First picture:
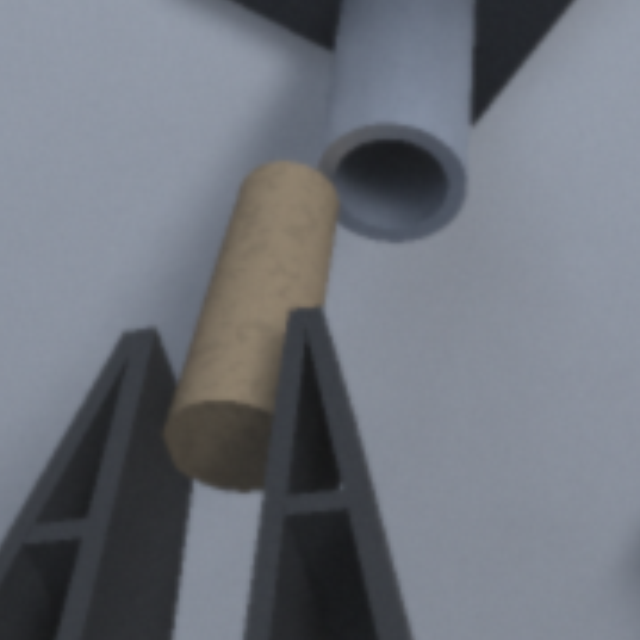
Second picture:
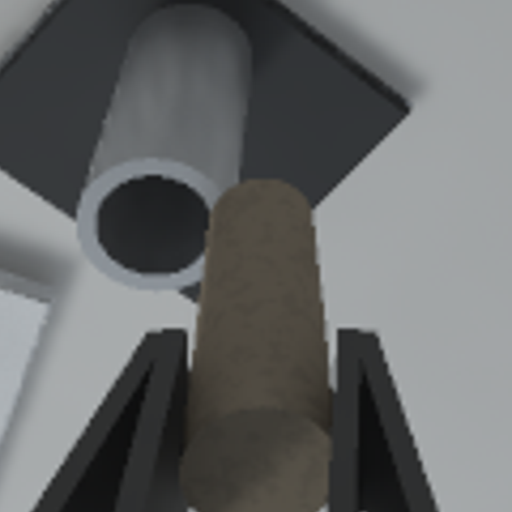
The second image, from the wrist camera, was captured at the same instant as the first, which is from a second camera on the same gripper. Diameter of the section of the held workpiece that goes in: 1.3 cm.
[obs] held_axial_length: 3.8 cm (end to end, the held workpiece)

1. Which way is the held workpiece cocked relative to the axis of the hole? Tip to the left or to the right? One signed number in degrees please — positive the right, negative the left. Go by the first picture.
+2.3
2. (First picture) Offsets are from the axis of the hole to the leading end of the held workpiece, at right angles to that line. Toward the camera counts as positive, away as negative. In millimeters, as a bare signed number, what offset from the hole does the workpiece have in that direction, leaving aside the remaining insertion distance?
-4.1
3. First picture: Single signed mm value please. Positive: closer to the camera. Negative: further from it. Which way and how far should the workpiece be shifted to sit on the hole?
4.1
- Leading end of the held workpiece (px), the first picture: [289, 200]
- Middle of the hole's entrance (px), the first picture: [390, 184]
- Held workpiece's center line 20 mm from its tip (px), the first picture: [260, 321]
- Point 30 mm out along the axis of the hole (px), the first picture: [372, 370]
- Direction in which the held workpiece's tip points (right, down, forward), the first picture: [0.12, -0.63, 0.77]
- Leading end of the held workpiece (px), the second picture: [261, 223]
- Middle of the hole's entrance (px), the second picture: [154, 226]
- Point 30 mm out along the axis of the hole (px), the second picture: [112, 417]
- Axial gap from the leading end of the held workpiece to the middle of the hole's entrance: 0.4 mm
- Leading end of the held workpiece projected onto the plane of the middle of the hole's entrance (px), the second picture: [261, 221]
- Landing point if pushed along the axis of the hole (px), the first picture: [289, 198]
